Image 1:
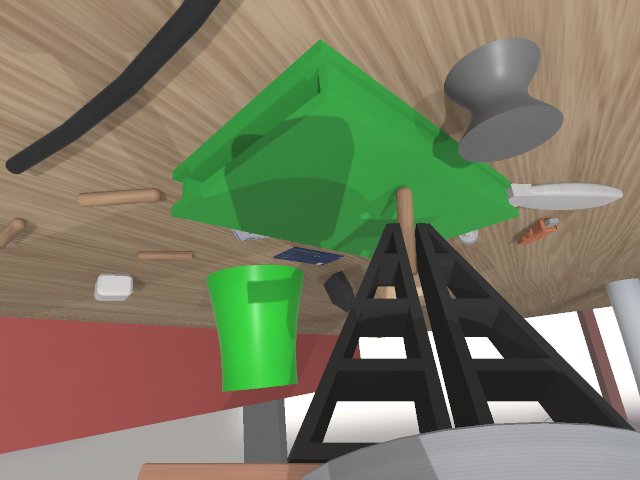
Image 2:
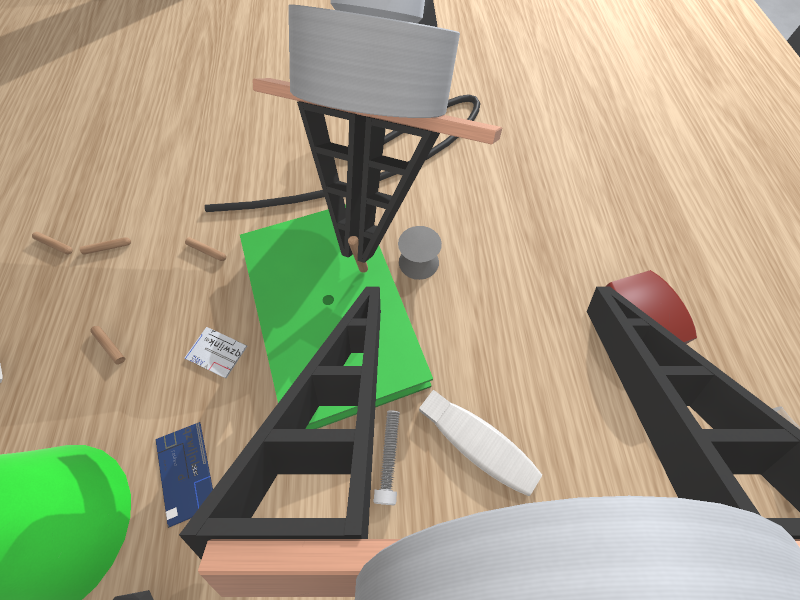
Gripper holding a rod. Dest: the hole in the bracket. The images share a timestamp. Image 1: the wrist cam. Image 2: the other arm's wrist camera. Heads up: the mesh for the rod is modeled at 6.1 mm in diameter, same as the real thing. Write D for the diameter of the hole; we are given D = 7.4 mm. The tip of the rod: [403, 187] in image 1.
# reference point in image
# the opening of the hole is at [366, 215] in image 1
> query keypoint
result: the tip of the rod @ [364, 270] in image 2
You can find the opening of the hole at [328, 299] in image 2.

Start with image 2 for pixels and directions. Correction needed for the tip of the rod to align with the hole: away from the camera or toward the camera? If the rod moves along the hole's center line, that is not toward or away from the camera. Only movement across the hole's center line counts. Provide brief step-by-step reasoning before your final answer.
Image 2: tip at [364, 270], hole at [328, 299]
Image 1: tip at [403, 187], hole at [366, 215]
Let g be the gap along the axis, d the offset away from image 2's camera, and s the offset to the right in image 2
s ≈ 27.5 mm
In image 2 it looks 9.9 mm out along the axis: 0.48 g + 0.87 d - 0.1 s = 9.9
In image 1 it looks -8.7 mm out along the axis: 0.93 g - 0.31 d - 0.2 s = -8.7
Solving: g = 1.2 mm, d = 13.9 mm
=> toward
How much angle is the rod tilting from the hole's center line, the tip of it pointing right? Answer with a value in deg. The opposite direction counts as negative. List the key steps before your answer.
Tip at [364, 270]
30 mm back along its center line: [354, 244]
If it were straight, that would be at [359, 244]
The difference has a component of 4.8 px left
At about 1.69 px/mm, that's 4.8 / 1.69 = 2.8 mm
Its back end leans asin(2.8 / 30) = 5° that way, so its tip points right
=> 5
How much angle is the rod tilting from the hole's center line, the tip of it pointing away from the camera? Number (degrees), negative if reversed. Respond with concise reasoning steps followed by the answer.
If it were straight, the rod would be seen about 31° from end-on
It's seen about 33° from end-on
Its back end leans 33 - 31 = 2° away from the camera, so its tip points toward the camera
=> -2
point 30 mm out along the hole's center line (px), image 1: [375, 280]
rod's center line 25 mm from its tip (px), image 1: [407, 250]
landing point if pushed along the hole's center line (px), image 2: [364, 271]
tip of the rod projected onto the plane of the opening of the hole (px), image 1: [403, 185]
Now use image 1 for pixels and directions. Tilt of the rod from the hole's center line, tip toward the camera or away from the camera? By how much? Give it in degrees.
toward, 1°
